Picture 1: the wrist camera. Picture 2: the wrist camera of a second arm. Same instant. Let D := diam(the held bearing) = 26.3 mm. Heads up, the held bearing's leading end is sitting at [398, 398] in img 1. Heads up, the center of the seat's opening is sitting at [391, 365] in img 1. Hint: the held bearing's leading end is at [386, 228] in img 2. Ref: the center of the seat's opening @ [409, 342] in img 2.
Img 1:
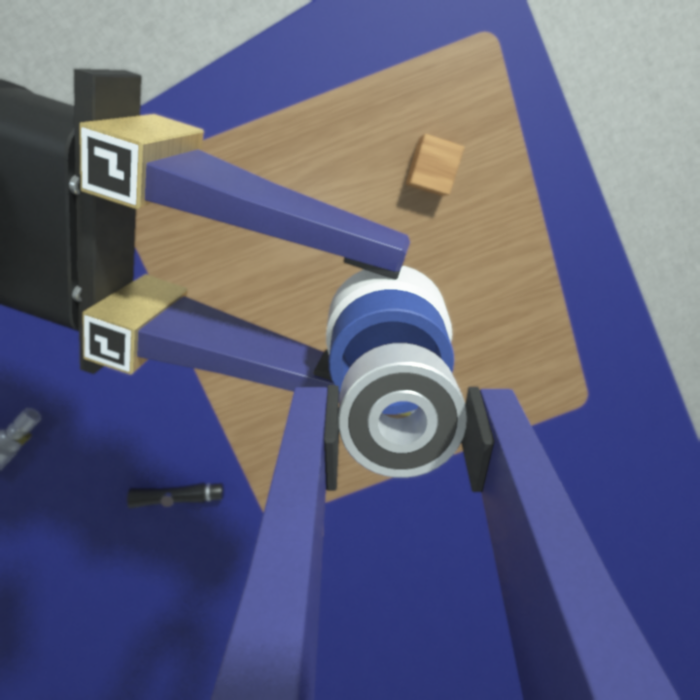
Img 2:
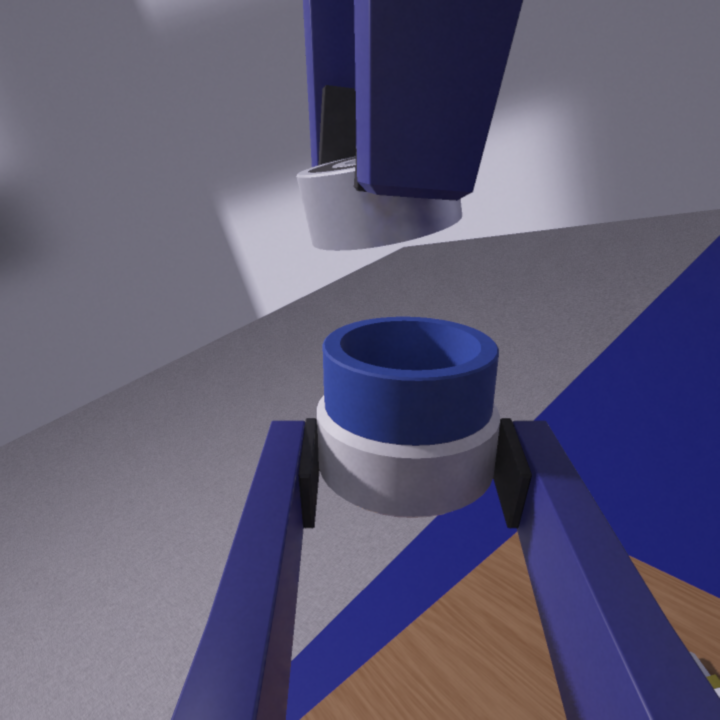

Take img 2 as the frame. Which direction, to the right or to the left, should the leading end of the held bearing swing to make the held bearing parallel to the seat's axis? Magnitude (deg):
11° left

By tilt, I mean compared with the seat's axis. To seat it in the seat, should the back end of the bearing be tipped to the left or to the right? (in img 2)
right

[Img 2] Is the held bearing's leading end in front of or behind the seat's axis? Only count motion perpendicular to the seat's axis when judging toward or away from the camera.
in front

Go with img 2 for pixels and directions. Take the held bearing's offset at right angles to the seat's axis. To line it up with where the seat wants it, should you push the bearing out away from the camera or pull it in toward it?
Push out

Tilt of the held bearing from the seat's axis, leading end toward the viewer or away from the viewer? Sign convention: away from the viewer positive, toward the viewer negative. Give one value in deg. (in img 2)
+3

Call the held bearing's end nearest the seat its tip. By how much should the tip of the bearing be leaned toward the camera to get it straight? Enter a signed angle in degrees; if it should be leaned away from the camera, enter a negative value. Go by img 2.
3°

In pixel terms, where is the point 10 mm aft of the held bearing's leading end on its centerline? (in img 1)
[402, 419]

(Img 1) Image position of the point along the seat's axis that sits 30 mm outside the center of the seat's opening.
[399, 441]

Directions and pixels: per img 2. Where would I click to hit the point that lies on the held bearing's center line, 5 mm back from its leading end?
[381, 198]

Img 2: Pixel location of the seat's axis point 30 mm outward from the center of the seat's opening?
[416, 176]

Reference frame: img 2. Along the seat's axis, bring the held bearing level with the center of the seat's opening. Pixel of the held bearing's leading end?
[383, 344]

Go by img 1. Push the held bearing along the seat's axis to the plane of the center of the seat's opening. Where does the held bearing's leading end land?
[392, 349]

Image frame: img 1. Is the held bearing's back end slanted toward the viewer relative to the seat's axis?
yes

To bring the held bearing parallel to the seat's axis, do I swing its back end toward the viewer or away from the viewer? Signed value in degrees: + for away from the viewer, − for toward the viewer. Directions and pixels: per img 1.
+11
